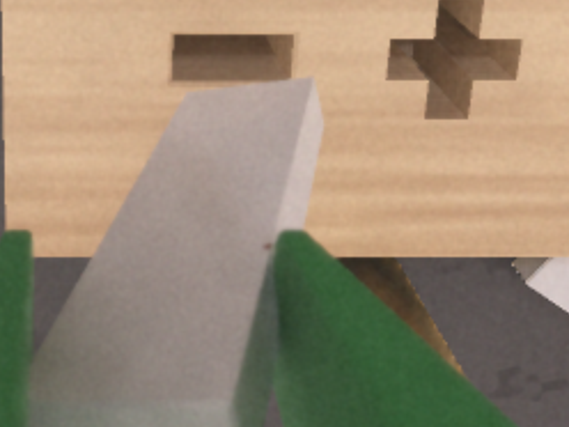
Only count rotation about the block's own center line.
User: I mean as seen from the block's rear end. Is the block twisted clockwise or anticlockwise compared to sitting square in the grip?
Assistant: anticlockwise

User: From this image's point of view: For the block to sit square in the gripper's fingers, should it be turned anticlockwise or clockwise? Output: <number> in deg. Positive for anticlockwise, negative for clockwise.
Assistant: -15

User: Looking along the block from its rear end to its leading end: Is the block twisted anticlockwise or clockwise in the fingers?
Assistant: anticlockwise
